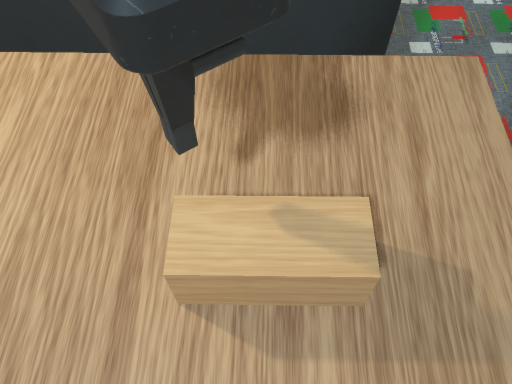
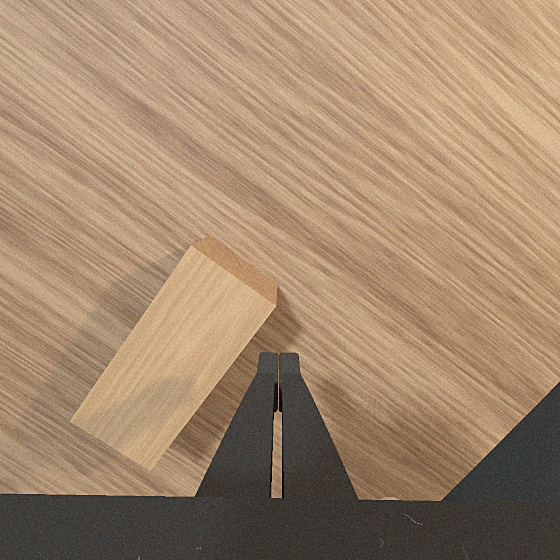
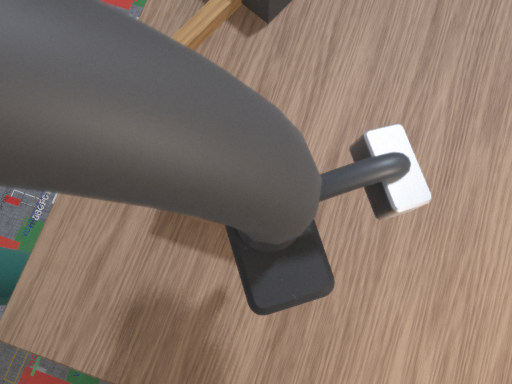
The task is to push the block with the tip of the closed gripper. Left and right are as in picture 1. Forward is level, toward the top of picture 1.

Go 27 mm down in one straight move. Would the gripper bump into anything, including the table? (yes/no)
no
